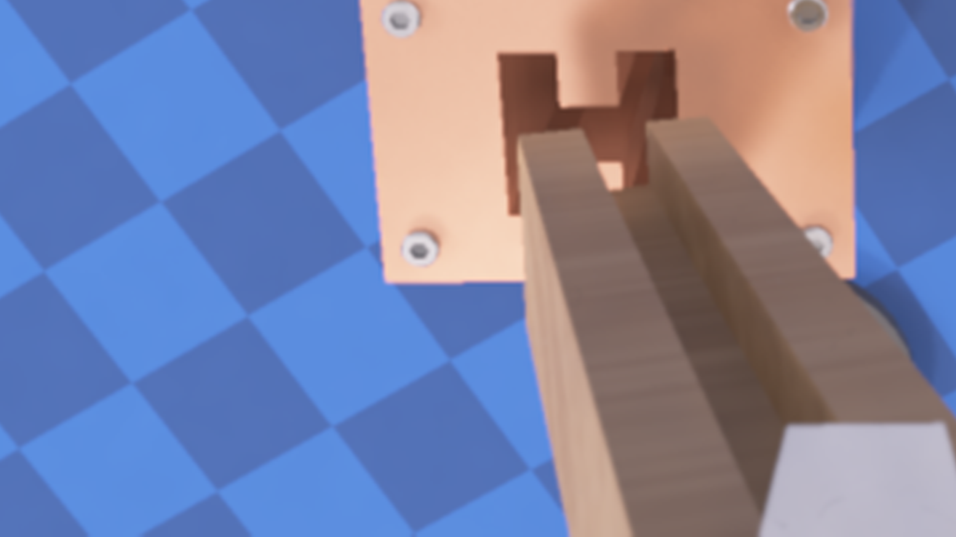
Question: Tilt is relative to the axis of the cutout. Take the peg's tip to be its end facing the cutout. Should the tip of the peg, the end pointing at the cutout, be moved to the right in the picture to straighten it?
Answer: Yes
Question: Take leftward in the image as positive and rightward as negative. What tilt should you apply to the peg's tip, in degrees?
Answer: -11°
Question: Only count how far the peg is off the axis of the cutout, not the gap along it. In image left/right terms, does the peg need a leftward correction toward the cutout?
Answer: Yes
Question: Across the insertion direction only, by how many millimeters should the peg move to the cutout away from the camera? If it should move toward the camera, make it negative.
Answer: -1.0 mm
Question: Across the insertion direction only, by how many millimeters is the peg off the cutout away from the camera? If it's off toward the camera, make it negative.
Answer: +1.0 mm
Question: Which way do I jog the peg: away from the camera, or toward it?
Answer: toward
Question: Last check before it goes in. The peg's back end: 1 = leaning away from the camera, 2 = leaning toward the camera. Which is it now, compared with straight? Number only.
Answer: 2
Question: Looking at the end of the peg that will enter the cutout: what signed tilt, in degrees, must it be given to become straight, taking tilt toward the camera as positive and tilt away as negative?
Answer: 16°
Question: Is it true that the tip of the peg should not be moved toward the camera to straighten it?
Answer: No
